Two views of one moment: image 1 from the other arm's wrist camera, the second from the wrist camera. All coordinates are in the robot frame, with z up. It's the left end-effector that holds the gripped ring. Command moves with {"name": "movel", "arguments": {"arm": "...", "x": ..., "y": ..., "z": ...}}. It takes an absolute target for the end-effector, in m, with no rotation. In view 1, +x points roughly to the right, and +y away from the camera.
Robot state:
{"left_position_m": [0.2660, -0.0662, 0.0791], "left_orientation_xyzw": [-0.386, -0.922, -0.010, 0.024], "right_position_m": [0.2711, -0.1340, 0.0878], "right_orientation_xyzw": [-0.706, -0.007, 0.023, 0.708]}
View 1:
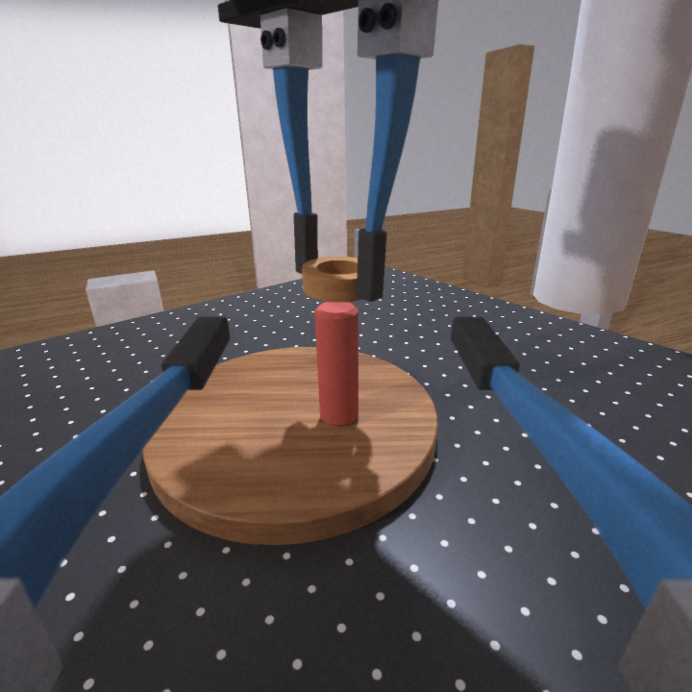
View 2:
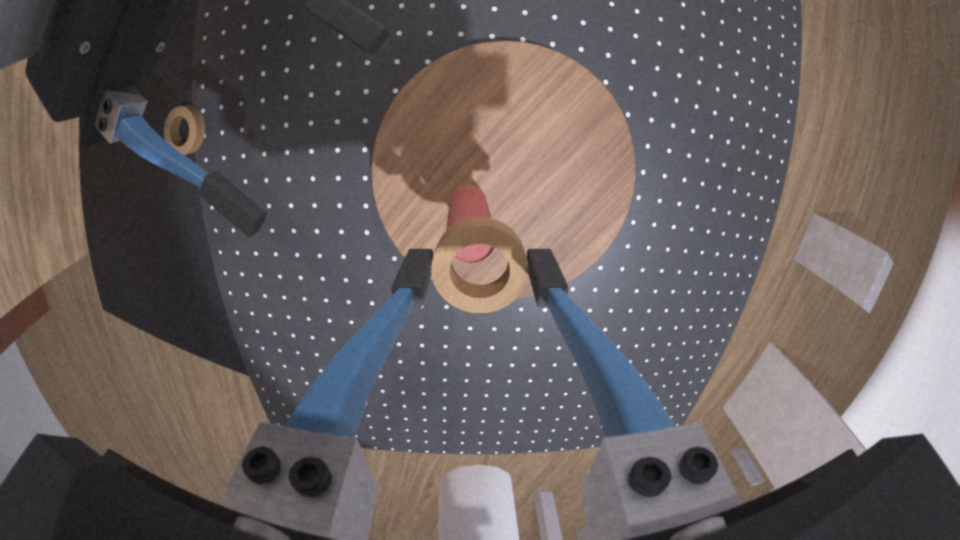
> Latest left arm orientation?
[-0.386, -0.922, -0.010, 0.024]
